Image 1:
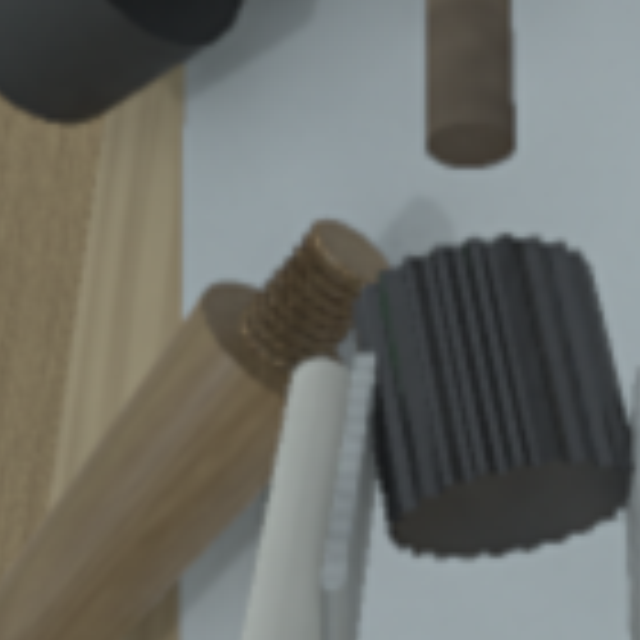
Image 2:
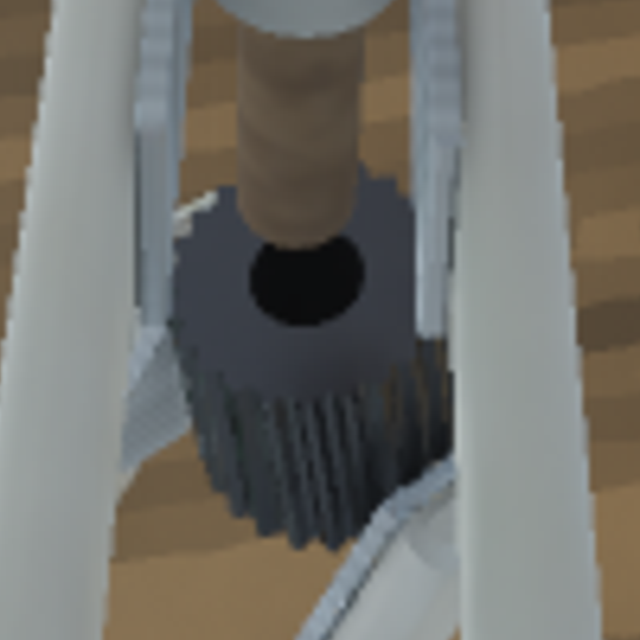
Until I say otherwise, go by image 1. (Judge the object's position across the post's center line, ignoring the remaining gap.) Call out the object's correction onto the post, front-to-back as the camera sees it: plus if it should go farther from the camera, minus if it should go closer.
-1.4 mm

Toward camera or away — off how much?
1.4 mm away from the camera.

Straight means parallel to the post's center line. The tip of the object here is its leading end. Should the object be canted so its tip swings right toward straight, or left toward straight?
Right

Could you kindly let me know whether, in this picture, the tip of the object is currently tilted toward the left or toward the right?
The tip is tilted toward the left.

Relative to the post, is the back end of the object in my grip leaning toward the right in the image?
Yes
